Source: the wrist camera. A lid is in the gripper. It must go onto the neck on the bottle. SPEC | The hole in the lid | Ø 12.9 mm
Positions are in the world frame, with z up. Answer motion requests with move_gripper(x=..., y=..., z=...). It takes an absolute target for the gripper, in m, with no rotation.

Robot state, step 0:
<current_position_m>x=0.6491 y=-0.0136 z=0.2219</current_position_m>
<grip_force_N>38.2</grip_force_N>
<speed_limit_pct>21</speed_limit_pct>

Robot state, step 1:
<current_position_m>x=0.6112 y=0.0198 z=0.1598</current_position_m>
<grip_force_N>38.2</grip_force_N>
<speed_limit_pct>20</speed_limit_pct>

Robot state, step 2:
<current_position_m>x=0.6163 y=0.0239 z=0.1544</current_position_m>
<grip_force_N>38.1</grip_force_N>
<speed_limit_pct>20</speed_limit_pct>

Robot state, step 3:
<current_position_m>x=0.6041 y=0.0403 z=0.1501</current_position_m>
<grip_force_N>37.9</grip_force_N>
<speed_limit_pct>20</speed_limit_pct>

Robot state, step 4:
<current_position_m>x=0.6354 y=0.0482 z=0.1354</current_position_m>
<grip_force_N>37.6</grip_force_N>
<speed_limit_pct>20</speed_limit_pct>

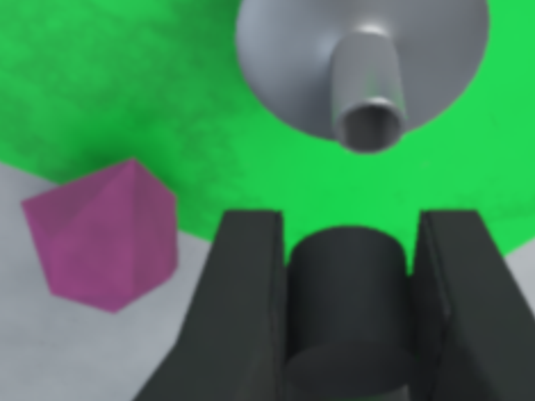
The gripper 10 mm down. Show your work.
Now at x=0.6354 y=0.0482 z=0.1354
Move by x=0.0000 y=0.0000 z=-0.0100
x: 0.6354 + 0.0000 = 0.6354
y: 0.0482 + 0.0000 = 0.0482
z: 0.1354 - 0.0100 = 0.1254
Answer: move_gripper(x=0.6354, y=0.0482, z=0.1254)
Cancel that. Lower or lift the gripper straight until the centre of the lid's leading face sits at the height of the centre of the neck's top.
move_gripper(x=0.6354, y=0.0482, z=0.1046)
